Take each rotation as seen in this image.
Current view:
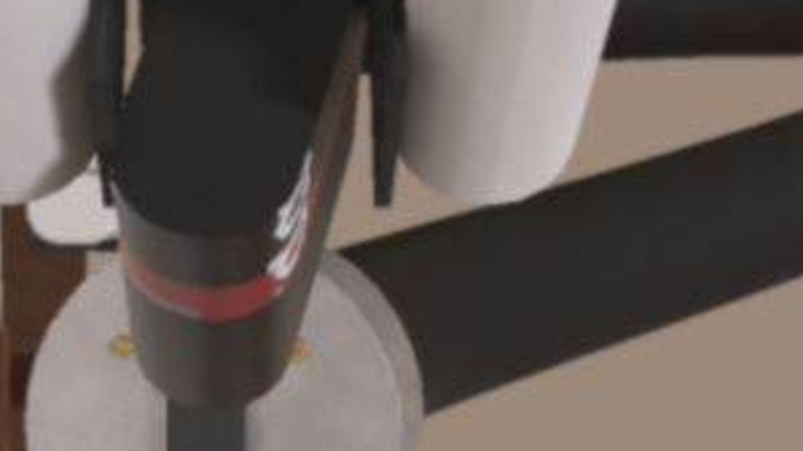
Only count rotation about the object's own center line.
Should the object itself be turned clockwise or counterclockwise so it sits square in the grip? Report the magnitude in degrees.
counterclockwise, 16°
